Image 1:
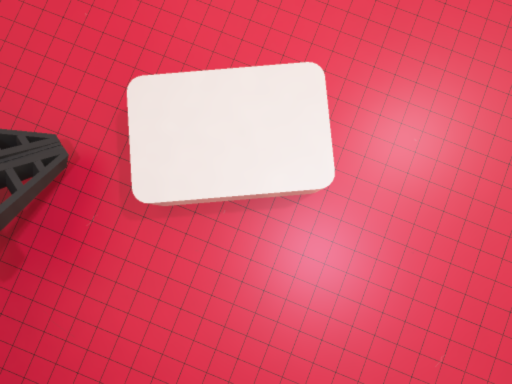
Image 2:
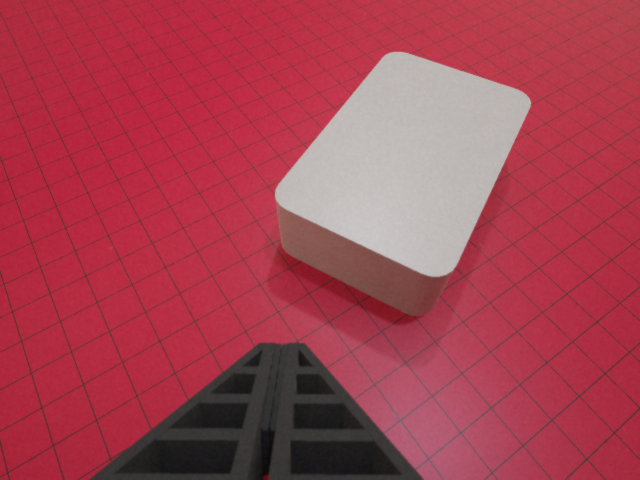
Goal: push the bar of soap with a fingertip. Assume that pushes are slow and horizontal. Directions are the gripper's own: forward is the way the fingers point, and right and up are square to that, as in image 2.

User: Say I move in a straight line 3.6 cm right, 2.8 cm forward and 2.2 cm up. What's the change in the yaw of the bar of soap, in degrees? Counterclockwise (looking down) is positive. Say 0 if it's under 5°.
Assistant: 9

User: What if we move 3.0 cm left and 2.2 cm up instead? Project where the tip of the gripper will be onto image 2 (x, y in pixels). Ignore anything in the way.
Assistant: (163, 288)
